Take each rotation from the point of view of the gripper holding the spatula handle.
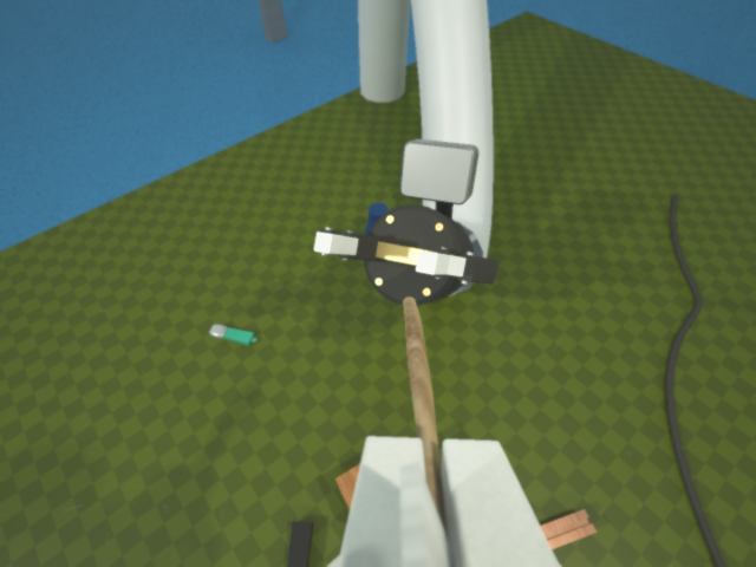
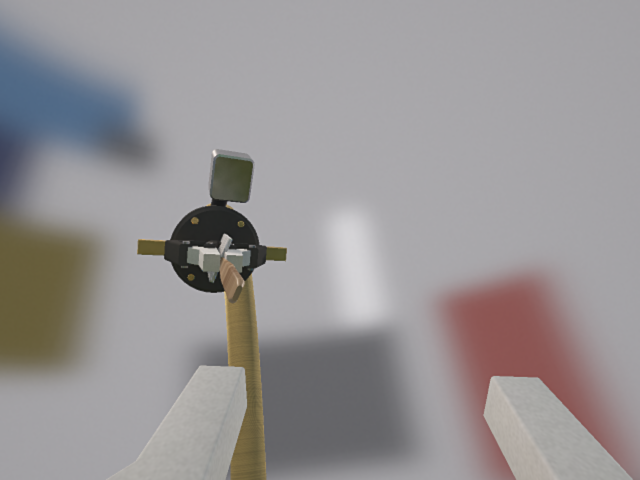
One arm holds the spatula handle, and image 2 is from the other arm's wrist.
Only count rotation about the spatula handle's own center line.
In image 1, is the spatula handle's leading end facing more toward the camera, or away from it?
Away

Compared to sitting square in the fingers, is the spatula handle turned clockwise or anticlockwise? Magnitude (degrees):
Anticlockwise, 19°

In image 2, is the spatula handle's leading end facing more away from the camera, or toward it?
Toward
